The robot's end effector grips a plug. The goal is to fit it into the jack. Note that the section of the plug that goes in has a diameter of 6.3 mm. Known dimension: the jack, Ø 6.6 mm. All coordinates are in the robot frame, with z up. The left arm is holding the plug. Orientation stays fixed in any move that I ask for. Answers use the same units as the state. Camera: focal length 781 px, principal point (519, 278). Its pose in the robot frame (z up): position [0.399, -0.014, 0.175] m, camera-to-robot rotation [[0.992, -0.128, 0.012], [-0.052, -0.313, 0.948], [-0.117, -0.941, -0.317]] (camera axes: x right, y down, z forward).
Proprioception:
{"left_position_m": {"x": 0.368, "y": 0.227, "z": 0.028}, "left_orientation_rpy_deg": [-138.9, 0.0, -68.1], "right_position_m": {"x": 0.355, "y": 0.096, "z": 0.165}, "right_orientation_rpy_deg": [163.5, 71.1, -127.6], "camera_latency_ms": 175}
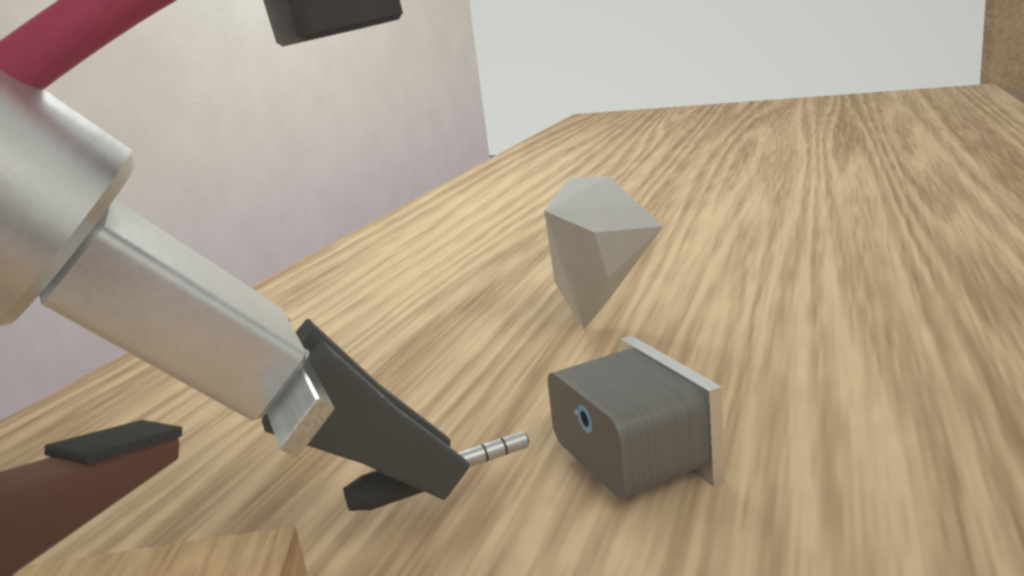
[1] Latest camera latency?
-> 175 ms
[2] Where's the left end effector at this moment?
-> {"x": 0.368, "y": 0.227, "z": 0.028}
